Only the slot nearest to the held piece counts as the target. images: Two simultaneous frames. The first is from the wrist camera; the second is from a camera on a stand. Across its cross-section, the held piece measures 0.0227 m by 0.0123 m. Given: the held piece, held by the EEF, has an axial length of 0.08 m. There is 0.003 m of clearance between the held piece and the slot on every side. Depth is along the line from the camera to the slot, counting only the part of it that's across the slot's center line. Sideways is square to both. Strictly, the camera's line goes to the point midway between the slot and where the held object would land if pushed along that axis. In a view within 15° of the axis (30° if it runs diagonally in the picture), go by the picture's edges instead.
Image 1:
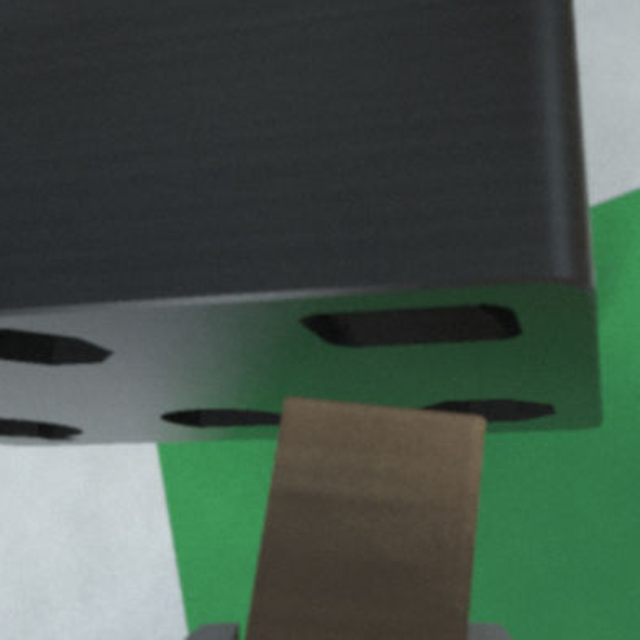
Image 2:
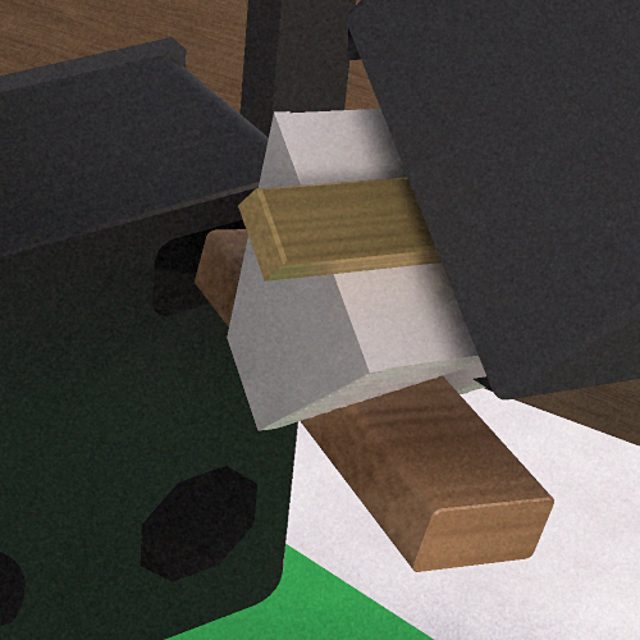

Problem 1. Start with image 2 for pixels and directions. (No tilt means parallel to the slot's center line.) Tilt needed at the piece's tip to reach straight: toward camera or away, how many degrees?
Toward, 3.7°
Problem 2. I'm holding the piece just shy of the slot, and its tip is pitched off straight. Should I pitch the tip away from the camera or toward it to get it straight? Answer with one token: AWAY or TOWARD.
TOWARD
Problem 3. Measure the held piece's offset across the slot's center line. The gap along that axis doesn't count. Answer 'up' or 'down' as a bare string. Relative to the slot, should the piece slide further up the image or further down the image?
down
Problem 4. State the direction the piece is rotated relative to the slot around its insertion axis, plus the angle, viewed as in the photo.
clockwise, 11.1°
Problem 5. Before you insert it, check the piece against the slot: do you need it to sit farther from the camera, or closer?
Farther
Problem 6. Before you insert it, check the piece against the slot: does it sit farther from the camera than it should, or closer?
Closer
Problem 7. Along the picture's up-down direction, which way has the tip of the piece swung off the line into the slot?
Upward
